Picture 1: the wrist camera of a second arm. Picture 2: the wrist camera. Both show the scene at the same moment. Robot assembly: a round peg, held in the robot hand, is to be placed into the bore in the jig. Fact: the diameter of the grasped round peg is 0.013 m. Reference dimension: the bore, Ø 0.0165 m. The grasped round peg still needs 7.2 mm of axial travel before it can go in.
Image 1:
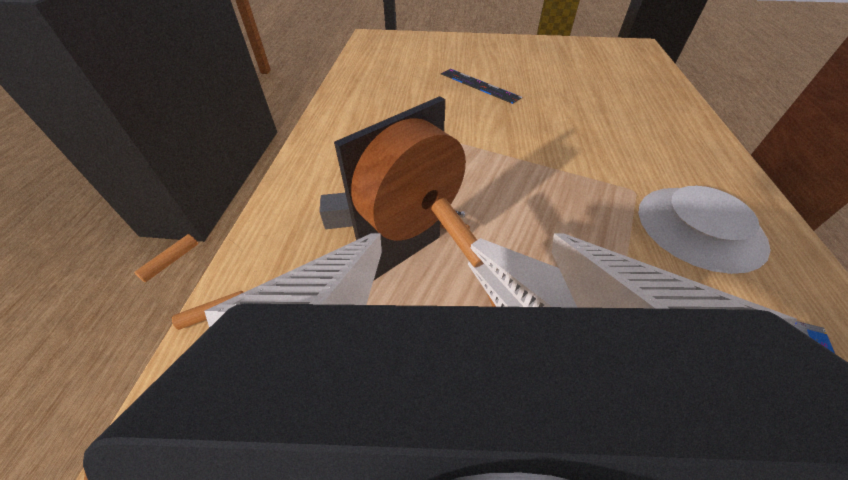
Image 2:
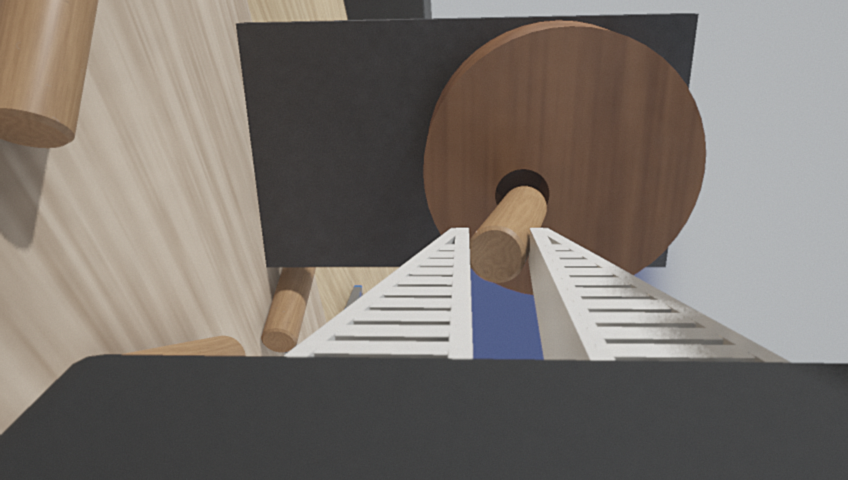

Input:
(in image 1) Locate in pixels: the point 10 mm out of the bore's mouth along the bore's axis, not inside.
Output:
[439, 206]

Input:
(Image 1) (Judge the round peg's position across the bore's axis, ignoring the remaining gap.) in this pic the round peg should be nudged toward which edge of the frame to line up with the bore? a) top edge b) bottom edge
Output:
b

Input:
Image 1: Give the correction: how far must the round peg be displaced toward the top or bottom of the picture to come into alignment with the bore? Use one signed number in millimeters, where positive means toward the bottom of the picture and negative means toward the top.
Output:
+1.3 mm

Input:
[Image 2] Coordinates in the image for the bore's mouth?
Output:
[522, 195]

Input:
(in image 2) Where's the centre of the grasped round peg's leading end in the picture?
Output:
[524, 207]

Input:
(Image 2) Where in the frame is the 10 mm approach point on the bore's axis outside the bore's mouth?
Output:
[525, 205]

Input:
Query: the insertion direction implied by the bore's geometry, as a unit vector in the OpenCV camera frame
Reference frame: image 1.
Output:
[-0.65, -0.57, 0.50]

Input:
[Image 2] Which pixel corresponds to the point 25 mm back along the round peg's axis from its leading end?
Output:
[513, 226]

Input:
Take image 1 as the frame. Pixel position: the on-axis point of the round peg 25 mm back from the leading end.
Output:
[457, 229]

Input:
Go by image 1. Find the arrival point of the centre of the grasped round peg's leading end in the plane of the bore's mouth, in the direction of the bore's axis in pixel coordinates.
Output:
[431, 198]

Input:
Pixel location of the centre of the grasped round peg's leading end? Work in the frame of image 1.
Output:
[438, 203]

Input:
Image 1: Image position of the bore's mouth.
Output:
[430, 199]

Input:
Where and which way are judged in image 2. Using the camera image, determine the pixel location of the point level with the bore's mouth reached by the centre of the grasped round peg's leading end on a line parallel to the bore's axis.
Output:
[522, 199]

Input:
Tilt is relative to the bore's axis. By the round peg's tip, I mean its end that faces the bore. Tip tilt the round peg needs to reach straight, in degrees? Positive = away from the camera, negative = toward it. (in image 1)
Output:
+5°

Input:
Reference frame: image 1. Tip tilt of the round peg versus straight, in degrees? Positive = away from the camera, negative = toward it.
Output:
-5°

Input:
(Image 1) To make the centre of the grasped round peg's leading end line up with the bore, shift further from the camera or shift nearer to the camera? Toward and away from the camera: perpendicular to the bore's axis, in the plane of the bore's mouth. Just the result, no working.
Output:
Nearer

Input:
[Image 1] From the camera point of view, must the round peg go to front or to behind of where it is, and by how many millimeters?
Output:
To front, 0.8 mm

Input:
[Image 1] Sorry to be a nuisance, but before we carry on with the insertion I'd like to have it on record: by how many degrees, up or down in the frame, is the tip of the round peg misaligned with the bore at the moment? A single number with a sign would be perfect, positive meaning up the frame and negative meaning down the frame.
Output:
+14°

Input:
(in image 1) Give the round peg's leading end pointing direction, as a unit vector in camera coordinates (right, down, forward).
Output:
[-0.52, -0.76, 0.38]
